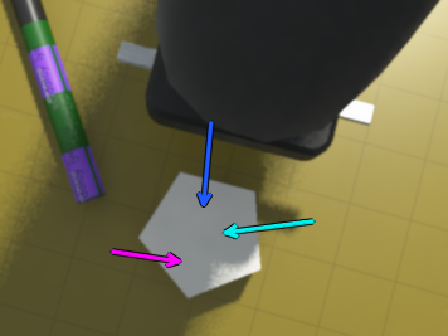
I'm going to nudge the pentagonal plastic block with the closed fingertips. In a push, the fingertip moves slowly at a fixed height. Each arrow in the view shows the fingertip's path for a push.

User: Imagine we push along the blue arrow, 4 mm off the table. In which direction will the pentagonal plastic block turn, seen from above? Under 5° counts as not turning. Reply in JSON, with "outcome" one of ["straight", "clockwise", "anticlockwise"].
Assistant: {"outcome": "straight"}
